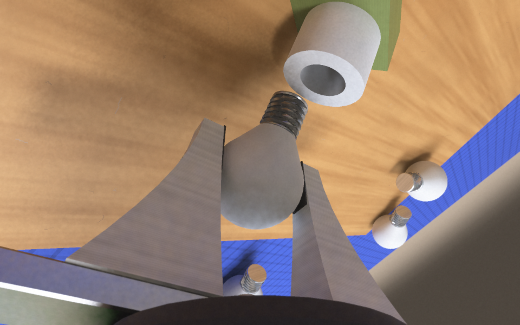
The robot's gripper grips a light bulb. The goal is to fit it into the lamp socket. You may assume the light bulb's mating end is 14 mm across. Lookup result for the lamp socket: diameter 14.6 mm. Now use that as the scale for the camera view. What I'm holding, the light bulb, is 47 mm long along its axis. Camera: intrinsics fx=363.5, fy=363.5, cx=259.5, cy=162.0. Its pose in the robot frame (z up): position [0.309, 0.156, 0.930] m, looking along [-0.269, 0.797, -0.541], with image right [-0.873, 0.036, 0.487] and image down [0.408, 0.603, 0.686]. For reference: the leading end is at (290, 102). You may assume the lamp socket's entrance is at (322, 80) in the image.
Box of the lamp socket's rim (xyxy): [300, 64, 345, 95]
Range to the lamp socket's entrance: 11.7 cm
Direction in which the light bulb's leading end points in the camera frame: [0.37, -0.85, 0.36]
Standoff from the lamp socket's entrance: 1.3 mm
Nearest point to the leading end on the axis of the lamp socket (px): (321, 84)
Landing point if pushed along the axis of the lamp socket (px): (291, 99)

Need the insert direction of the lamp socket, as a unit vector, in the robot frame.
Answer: [-0.77, -0.21, -0.60]

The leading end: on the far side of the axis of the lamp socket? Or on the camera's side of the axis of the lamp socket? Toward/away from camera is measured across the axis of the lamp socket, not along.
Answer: Far side

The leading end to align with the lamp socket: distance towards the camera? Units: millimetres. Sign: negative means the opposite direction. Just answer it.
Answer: 16.4

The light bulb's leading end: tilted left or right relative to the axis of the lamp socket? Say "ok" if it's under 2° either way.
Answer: ok

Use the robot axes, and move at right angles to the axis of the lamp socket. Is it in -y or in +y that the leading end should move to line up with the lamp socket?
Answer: -y

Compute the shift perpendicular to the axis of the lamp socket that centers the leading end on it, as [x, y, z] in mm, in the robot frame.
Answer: [-4.2, -13.9, 10.3]
